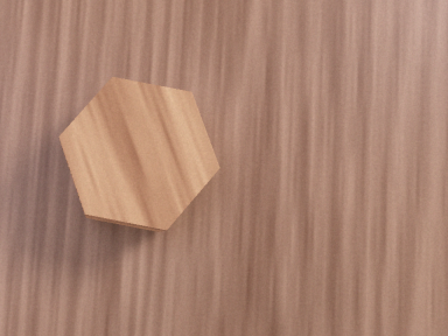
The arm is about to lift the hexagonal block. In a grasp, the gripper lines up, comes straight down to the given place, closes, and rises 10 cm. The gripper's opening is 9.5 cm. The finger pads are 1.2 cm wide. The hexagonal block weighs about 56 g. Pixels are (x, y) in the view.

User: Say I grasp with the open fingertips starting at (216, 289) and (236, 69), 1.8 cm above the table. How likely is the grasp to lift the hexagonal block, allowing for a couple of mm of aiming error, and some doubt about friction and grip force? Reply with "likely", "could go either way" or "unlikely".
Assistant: unlikely
